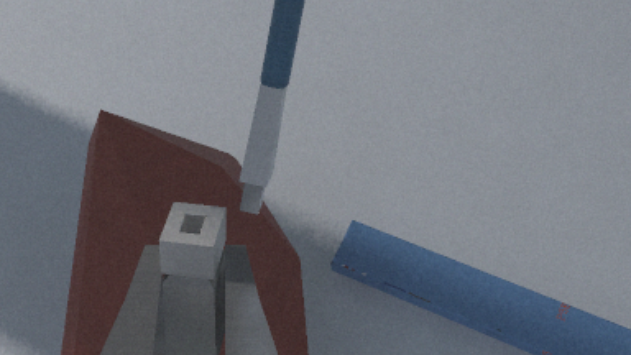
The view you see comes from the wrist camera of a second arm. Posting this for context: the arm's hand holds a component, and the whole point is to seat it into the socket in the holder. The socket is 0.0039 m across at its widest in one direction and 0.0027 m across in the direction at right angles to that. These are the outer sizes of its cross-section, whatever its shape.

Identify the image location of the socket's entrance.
(192, 223)
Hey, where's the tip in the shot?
(250, 207)
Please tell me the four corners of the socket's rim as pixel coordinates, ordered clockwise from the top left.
(186, 213), (205, 215), (199, 233), (179, 231)
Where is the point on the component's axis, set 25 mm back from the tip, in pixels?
(284, 28)
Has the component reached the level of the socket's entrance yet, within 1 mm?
yes
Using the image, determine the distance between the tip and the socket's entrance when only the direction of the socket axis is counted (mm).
0.8 mm
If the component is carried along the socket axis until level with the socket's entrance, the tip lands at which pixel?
(250, 212)
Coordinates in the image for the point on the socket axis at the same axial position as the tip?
(192, 219)
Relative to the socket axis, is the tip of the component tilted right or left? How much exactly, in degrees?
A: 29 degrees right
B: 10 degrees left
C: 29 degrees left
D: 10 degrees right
B
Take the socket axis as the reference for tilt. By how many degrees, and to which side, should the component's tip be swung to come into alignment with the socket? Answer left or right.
10 degrees, right
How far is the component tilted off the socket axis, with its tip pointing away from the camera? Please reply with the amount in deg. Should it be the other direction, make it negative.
-14
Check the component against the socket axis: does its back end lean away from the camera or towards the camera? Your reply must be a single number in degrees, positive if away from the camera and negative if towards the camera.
14
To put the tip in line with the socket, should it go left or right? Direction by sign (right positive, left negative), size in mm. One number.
-7.8
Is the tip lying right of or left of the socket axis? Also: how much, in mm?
right, 7.8 mm
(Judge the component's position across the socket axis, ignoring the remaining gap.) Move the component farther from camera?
No
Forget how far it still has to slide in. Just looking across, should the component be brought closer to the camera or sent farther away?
closer
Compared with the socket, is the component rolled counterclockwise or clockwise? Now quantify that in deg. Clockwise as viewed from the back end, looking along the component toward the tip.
clockwise, 1 degree
